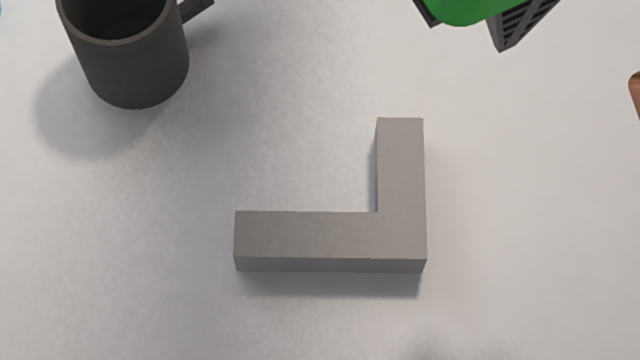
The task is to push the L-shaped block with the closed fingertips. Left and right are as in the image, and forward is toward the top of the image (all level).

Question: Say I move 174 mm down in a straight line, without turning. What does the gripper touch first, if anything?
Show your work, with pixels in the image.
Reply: Path of the gripper's tip: (504, 46) to (455, 180)
Height above the table: 187 mm to 13 mm
Nothing is in the way.
Answer: Nothing
